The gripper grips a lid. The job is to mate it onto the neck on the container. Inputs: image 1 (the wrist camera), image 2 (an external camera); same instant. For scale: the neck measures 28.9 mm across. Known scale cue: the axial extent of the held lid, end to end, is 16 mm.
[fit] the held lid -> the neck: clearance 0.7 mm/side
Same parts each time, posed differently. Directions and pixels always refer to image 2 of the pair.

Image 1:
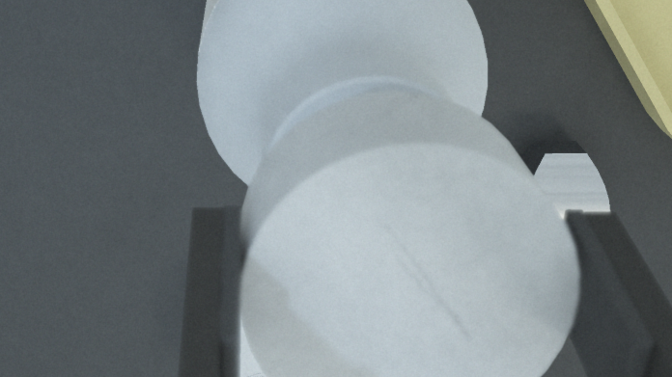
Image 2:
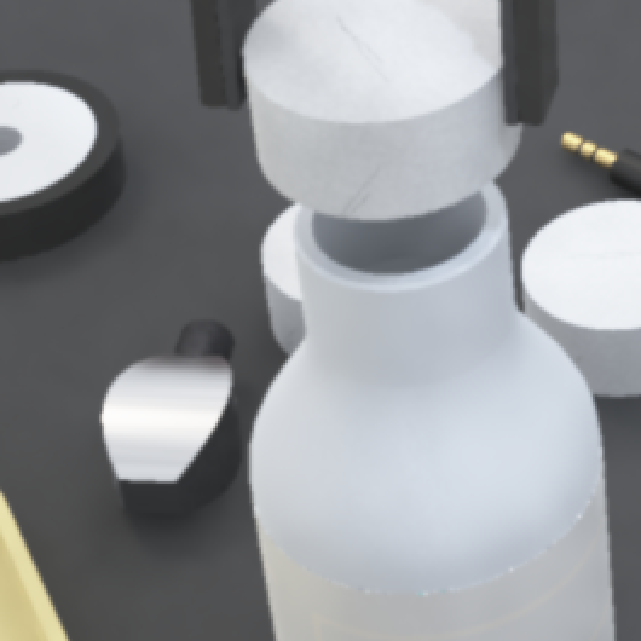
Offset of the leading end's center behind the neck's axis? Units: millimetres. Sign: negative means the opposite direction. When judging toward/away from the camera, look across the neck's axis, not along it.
0

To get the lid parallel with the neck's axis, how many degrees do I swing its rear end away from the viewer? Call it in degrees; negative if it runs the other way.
0

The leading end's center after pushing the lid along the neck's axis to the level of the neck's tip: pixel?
(399,217)

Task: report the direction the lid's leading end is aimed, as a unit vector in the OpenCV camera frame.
[-0.01, 0.82, 0.57]

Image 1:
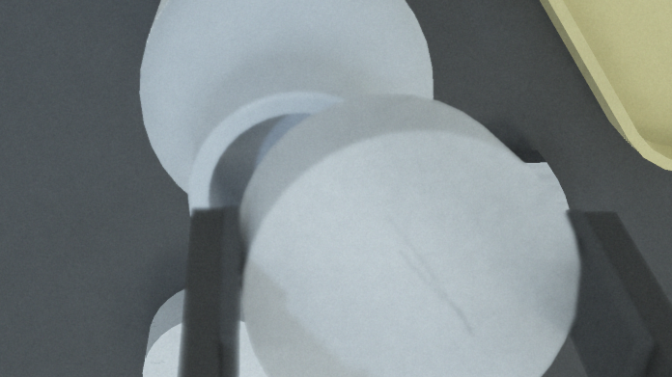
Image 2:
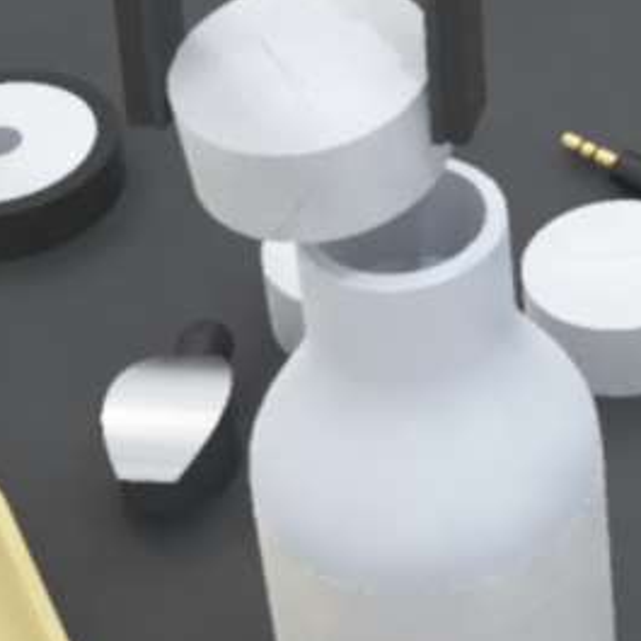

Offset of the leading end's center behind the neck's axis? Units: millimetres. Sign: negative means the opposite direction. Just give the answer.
+2

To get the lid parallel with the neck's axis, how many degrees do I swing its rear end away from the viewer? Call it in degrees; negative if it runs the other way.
+4

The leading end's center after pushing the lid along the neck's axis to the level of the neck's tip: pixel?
(332,215)

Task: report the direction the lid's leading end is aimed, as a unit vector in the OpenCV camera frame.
[0.05, 0.76, 0.64]

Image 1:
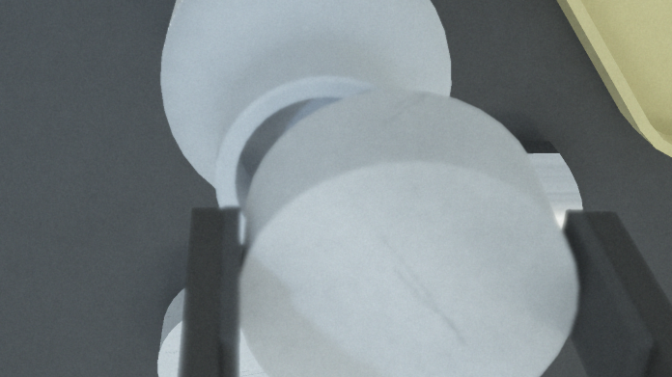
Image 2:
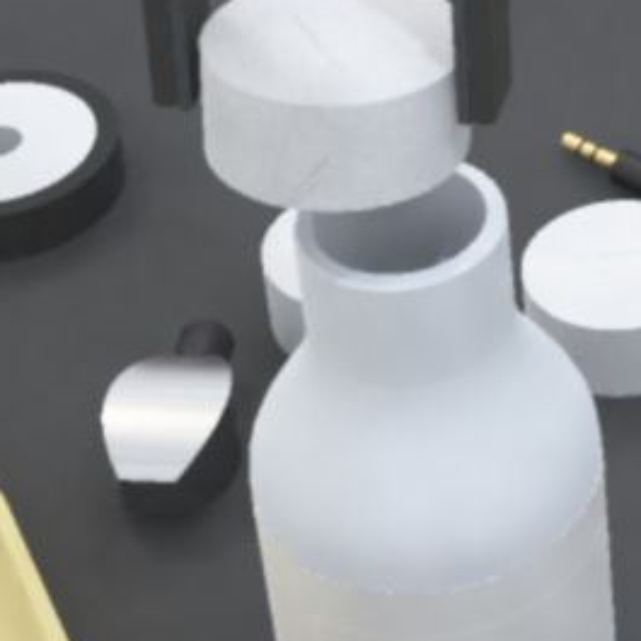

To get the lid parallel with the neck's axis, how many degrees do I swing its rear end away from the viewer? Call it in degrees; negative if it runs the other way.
-6

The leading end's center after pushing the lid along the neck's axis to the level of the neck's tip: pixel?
(348,219)

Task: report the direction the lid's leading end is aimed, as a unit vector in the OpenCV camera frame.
[-0.07, 0.88, 0.47]

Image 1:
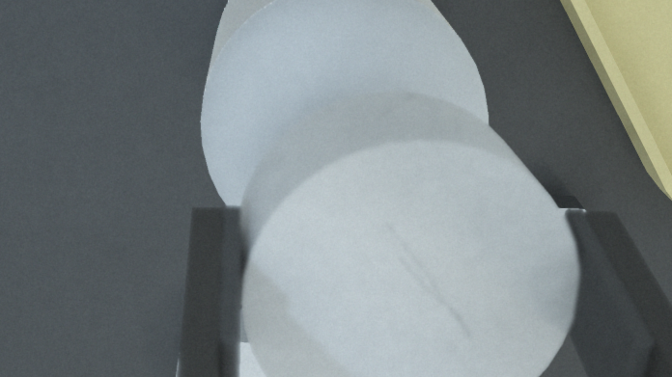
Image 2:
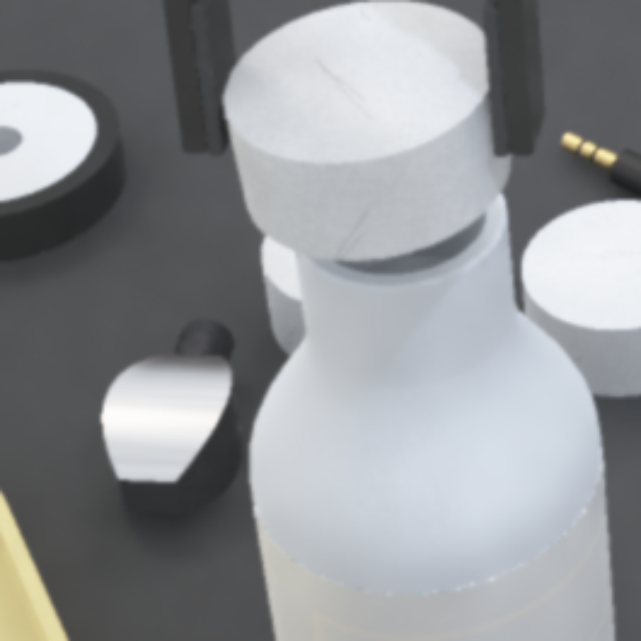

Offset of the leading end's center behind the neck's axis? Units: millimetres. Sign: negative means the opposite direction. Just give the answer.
-7

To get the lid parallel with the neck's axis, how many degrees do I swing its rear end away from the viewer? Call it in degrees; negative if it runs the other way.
-1

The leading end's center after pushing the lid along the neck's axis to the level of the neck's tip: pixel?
(388,250)

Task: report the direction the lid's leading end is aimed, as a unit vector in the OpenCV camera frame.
[0.05, 0.82, 0.56]

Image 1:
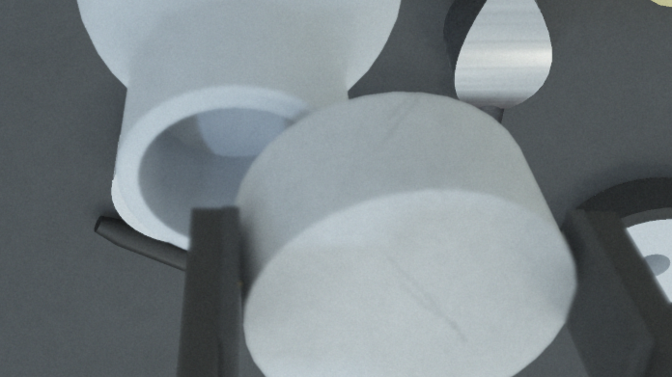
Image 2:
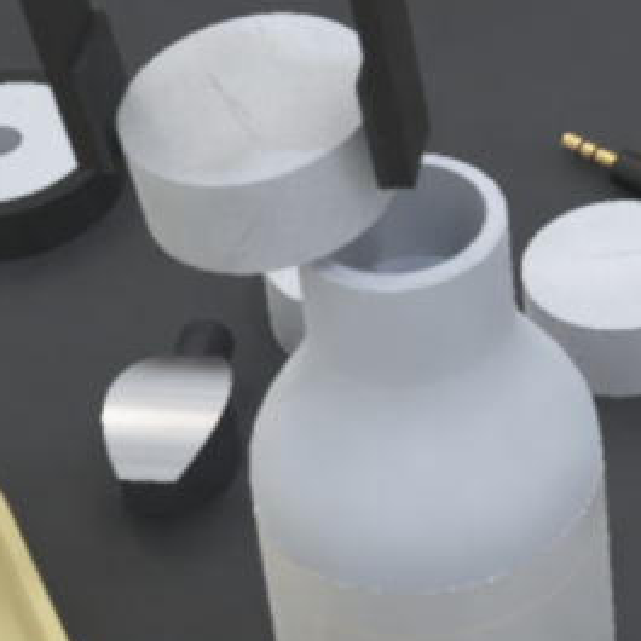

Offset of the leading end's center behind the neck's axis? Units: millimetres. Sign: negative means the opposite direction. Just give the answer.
+6

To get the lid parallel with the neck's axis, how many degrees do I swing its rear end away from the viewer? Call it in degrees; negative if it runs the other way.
+2

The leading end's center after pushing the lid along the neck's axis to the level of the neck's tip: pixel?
(277,207)

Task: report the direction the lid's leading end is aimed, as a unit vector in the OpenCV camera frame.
[0.08, 0.78, 0.62]
